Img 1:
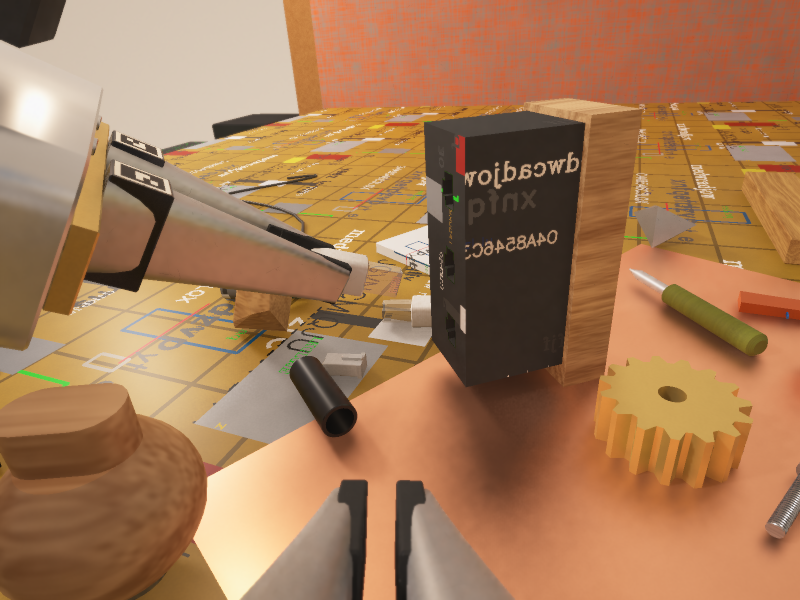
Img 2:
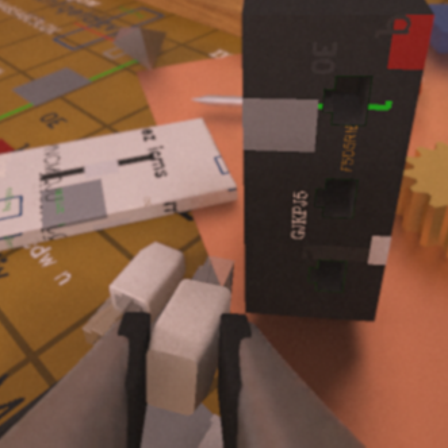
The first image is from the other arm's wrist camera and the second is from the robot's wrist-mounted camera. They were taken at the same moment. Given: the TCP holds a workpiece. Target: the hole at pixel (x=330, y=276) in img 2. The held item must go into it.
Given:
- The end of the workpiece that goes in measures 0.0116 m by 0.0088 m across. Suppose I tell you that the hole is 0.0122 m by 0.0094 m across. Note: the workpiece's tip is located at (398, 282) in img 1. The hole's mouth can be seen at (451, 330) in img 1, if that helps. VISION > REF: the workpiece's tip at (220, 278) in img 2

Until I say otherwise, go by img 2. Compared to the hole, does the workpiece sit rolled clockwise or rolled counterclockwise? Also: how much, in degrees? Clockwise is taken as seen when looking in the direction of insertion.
Clockwise, 3°
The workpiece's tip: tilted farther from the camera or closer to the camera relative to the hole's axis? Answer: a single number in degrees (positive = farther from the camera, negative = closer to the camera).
19
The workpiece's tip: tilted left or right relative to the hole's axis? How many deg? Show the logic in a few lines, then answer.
Tip at (220, 278)
30 mm back along its center line: (184, 353)
If it were straight, that would be at (206, 391)
The difference has a component of 19.6 px left
At about 4.87 px/mm, that's 19.6 / 4.87 = 4.0 mm
Its back end leans asin(4.0 / 30) = 8° that way, so its tip points right
Answer: Right, 8°
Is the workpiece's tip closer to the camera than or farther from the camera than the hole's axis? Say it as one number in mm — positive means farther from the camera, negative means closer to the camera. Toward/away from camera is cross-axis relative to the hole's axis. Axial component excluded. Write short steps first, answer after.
Img 2: tip at (220, 278), hole at (330, 276)
Img 1: tip at (398, 282), hole at (451, 330)
Let g be the gap along the axis, d the offset away from img 2's camera, and s the offset to the right in img 2
s ≈ -28.8 mm
In img 2 it looks -0.5 mm out along the axis: 0.75 g + 0.66 d + 0.08 s = -0.5
In img 1 it looks -24.7 mm across the axis (down is positive): 0.85 d + 0.52 s = -24.7
Solving: g = 12.5 mm, d = -11.4 mm
Answer: -11.4
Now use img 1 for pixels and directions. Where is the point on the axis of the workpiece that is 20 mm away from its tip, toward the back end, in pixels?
(352, 274)
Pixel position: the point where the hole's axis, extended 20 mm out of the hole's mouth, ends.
(403, 340)
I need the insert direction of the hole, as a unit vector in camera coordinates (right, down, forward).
[0.95, -0.19, 0.23]
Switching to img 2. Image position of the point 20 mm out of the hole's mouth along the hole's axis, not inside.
(336, 339)
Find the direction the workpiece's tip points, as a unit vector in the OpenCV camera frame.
[0.27, -0.24, 0.93]
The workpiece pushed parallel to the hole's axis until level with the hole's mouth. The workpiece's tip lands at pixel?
(224, 242)
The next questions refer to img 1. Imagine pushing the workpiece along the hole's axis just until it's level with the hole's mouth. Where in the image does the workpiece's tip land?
(425, 277)
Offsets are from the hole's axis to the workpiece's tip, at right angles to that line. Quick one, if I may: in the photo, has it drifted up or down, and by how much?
Up, 23.6 mm
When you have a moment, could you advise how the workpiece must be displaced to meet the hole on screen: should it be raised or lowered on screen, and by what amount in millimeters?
Lowered, 23.6 mm
